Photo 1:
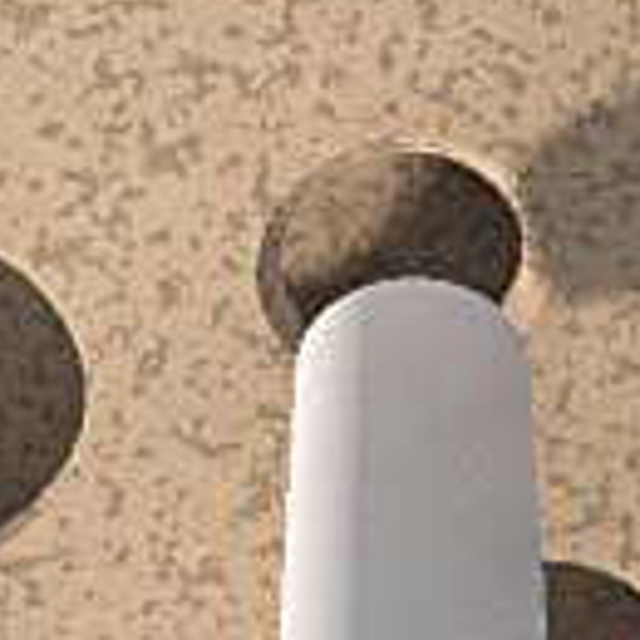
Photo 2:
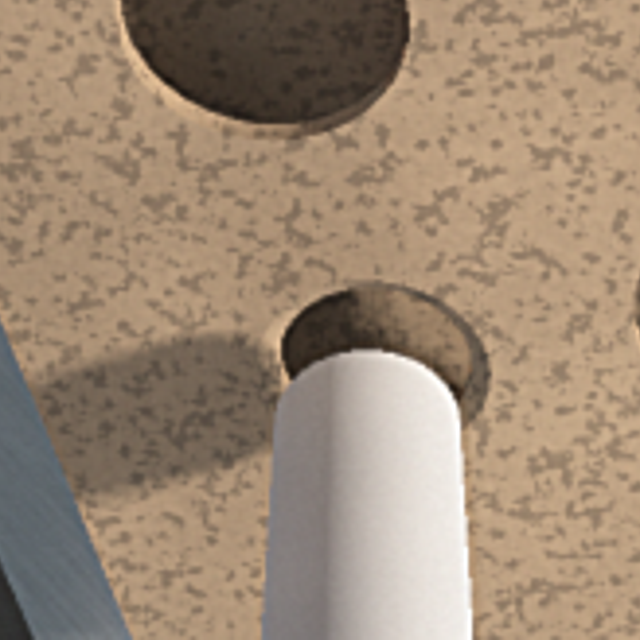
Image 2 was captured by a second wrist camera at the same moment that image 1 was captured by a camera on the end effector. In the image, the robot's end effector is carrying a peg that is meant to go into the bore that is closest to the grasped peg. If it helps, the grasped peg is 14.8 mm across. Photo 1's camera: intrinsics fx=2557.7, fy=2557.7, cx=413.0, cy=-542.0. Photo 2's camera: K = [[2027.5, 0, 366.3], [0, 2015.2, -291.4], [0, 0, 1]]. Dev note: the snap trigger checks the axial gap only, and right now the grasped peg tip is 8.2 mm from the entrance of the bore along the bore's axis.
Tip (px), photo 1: [413, 374]
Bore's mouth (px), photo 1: [404, 268]
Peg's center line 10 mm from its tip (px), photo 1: [413, 490]
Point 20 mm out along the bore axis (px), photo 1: [428, 468]
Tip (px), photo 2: [366, 426]
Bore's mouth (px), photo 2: [374, 371]
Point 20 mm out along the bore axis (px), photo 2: [355, 564]
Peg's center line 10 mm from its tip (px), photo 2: [366, 517]
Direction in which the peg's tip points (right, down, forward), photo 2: [0.00, -0.36, 0.93]
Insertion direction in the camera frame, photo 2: [0.07, -0.43, 0.90]
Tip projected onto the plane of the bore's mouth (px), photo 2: [374, 352]
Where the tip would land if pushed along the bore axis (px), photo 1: [404, 296]
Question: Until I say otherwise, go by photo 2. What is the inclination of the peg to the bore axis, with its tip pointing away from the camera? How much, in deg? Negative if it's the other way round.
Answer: +5
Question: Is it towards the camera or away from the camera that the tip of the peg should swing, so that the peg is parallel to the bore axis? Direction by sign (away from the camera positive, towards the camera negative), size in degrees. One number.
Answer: -5
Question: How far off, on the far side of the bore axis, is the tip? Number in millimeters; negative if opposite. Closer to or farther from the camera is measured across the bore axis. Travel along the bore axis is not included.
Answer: -2.1
